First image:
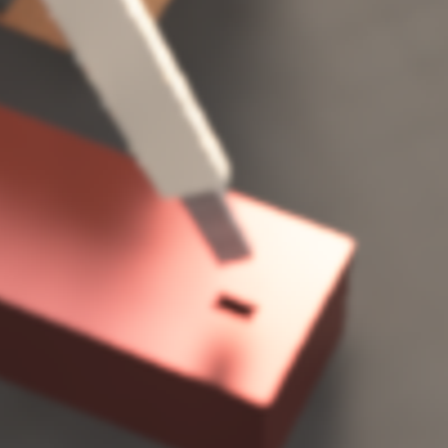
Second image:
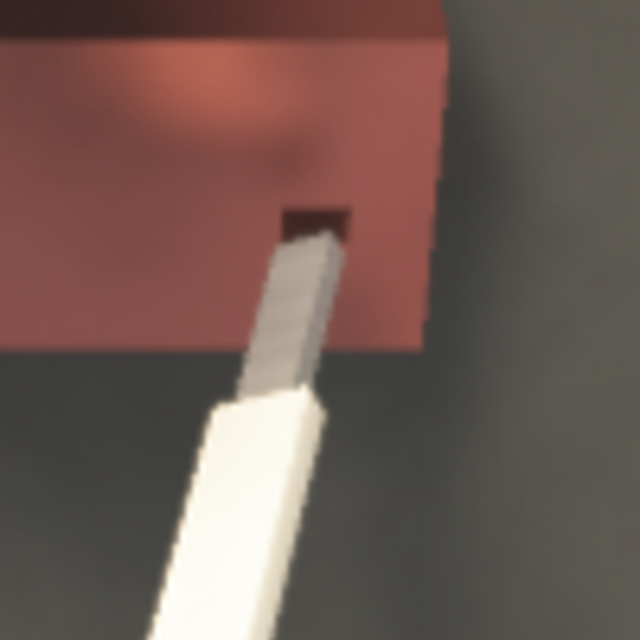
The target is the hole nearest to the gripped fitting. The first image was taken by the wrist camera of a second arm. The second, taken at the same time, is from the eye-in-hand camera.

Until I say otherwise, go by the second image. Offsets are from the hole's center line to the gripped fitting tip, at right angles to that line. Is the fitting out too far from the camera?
No

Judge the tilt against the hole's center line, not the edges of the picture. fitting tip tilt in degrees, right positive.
14

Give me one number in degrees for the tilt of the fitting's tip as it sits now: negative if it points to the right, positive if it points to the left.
-14°

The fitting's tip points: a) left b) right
b

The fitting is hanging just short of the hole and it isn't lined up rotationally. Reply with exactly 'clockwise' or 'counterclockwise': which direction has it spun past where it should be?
counterclockwise

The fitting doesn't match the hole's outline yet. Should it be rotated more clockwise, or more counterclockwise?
It should be rotated more clockwise.

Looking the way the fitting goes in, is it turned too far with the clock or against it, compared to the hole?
Against it

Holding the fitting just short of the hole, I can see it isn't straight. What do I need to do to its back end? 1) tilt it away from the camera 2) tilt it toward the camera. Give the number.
2

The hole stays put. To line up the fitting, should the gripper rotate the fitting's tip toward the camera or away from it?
Rotate the tip 12° away from the camera.

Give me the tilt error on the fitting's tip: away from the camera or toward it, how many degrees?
Toward the camera, 12°
